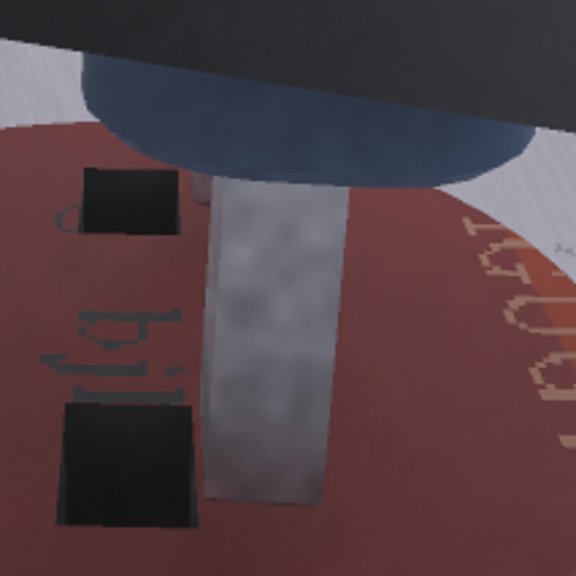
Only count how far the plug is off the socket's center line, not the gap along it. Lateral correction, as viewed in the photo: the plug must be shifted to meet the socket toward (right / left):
Left
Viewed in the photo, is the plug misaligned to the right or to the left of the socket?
Right
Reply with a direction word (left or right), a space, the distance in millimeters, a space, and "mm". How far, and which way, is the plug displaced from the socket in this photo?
right 5 mm
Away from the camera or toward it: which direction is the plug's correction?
Away from the camera.
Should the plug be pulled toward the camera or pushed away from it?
pushed
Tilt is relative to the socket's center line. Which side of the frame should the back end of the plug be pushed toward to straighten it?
Left
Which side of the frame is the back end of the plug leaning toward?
Right
